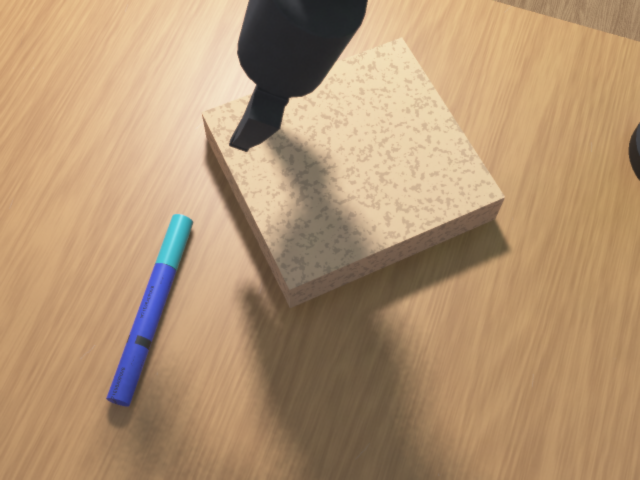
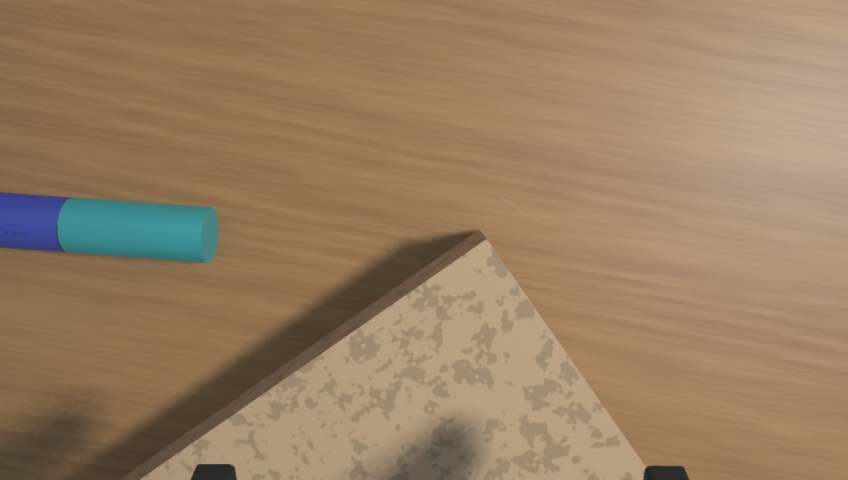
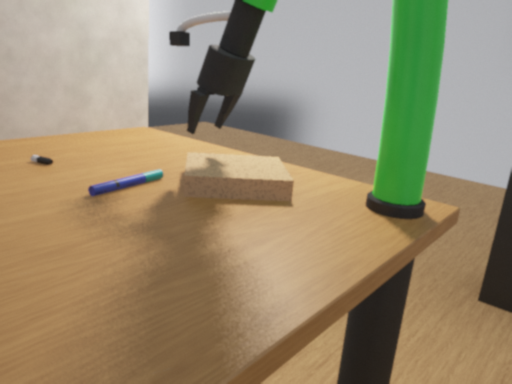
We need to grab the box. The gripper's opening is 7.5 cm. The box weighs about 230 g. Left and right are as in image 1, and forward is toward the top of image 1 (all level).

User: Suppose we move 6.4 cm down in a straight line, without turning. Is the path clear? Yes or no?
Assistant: No
